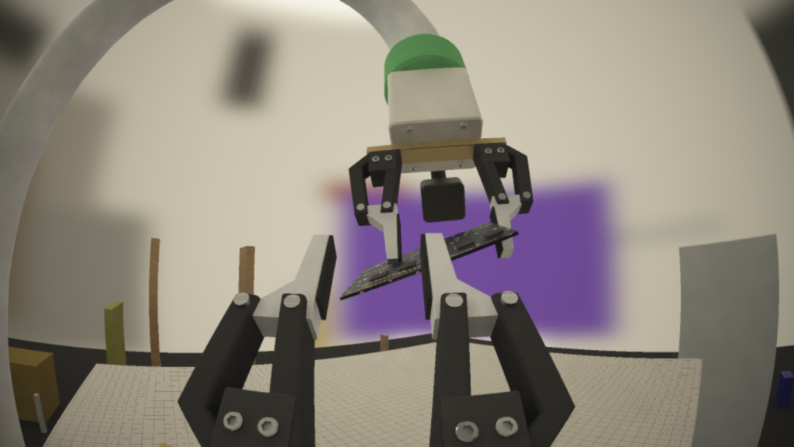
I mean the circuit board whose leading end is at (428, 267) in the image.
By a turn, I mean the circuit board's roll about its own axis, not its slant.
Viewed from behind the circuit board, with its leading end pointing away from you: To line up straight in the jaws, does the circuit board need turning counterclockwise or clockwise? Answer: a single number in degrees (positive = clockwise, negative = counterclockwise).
-17

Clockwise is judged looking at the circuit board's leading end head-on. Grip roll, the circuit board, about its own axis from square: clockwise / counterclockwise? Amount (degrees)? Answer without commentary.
17 deg counterclockwise

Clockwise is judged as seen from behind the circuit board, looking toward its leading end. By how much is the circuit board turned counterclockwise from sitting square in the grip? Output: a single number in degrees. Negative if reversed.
-17
